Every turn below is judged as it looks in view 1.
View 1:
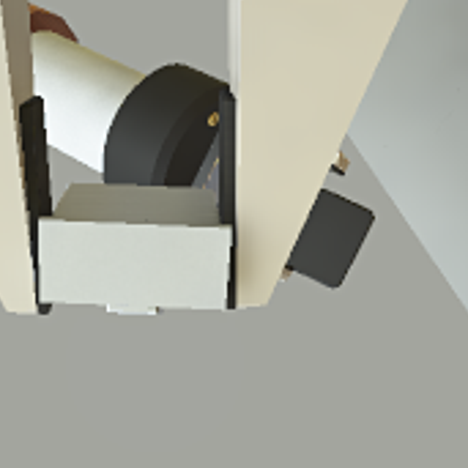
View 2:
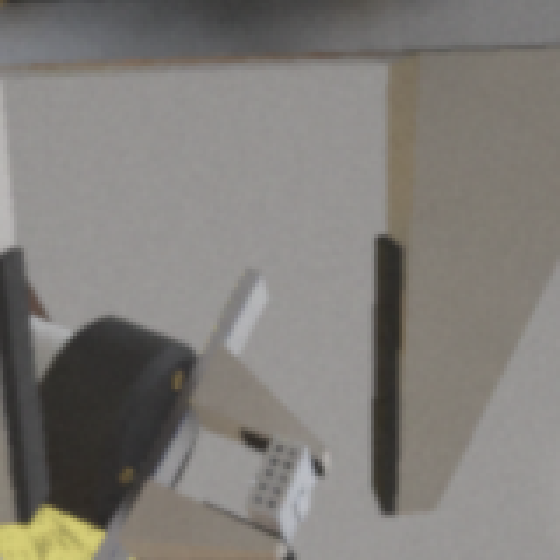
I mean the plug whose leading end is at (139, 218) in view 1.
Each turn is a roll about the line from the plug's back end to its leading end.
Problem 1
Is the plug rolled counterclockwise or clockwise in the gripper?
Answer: Clockwise

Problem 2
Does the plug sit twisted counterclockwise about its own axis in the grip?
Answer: No
